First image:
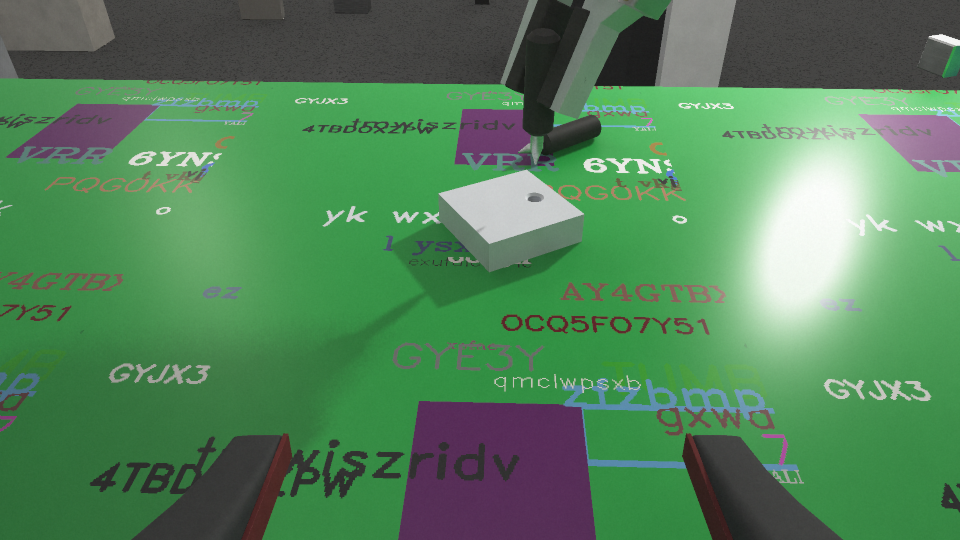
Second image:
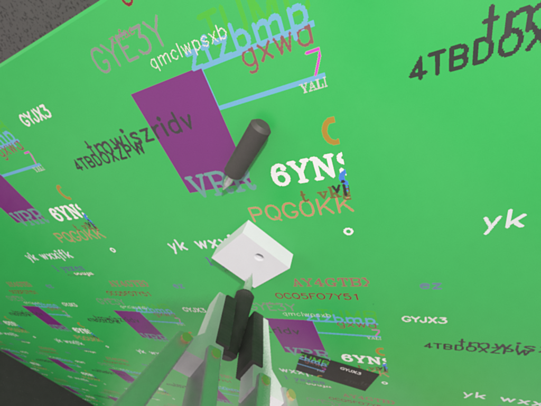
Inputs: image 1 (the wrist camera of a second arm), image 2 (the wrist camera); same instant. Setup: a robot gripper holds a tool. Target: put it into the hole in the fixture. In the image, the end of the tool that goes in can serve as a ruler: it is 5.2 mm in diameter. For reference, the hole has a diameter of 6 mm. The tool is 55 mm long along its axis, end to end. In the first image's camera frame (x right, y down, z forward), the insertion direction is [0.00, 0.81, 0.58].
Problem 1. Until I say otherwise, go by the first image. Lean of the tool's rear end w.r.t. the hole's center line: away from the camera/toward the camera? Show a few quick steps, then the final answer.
If it were straight, the tool would be seen about 63° from end-on
It's seen about 60° from end-on
Its rear end leans 63 - 60 = 3° toward the camera, so its leading end points away from the camera
Answer: toward
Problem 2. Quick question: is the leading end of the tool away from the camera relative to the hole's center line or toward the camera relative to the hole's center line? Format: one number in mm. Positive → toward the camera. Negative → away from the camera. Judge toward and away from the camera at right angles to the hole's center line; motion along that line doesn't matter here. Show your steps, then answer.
The first image: leading end at (535, 164), hole at (534, 197)
The second image: leading end at (252, 273), hole at (259, 257)
Let g be the gap along the axis, d the offset away from the first image's camera, and s the offset to the right in the first image
s ≈ -0.3 mm
In the first image it looks 13.7 mm out along the axis: 0.87 g + 0.5 d = 13.7
In the second image it looks 11.8 mm out along the axis: 0.79 g - 0.52 d - 0.32 s = 11.8
Solving: g = 15.3 mm, d = 0.8 mm
Answer: -0.8
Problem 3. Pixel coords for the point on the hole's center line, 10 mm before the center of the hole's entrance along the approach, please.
(535, 176)
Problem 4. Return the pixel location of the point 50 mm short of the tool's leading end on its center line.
(543, 44)
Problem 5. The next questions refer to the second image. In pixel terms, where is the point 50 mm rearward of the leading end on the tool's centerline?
(227, 349)
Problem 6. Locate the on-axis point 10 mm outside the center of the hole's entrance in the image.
(255, 268)
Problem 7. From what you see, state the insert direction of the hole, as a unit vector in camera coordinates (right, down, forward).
[0.24, -0.60, 0.76]
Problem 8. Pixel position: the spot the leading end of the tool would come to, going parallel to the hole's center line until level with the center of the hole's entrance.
(258, 256)
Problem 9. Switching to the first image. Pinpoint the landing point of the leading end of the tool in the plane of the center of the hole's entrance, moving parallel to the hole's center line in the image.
(533, 196)
